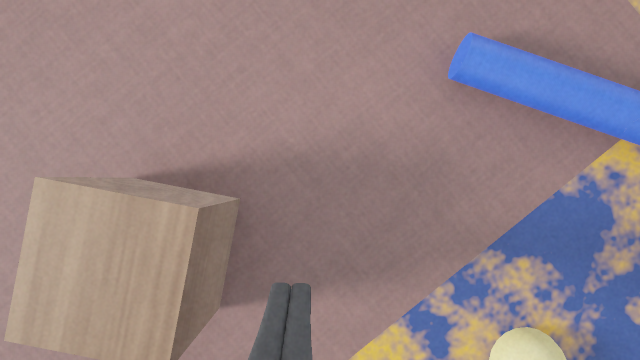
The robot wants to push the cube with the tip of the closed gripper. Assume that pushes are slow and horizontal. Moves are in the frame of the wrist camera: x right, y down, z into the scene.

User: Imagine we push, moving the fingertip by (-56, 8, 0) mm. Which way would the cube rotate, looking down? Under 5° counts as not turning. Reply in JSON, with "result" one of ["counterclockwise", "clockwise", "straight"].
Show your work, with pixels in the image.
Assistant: The push goes from (291, 296) to (131, 317).
In the image, it goes mostly left.
The center of mass is at (145, 255). Projected to the push's height, it's at (125, 264).
The push's line passes below the center of mass.
Pushing left, below the center of mass, turns it clockwise.
Answer: {"result": "clockwise"}

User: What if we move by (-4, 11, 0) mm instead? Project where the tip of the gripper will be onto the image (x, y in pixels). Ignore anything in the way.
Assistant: (279, 326)

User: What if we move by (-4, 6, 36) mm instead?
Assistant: (288, 282)

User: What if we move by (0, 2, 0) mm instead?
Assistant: (291, 303)
